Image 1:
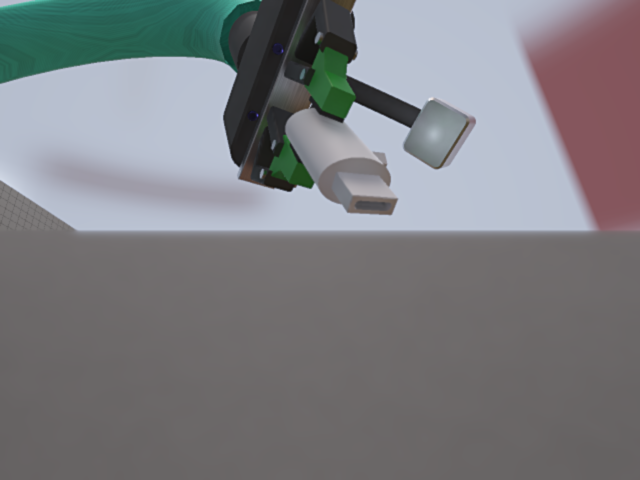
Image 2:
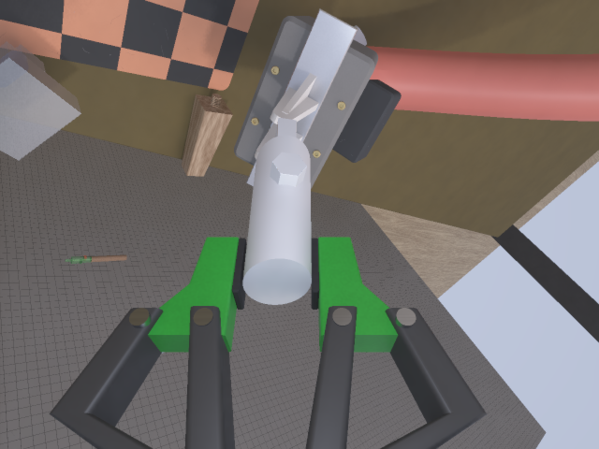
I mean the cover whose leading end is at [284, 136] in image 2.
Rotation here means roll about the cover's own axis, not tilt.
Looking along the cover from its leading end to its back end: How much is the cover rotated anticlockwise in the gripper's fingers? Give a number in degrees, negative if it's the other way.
11
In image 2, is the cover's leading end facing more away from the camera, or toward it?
away
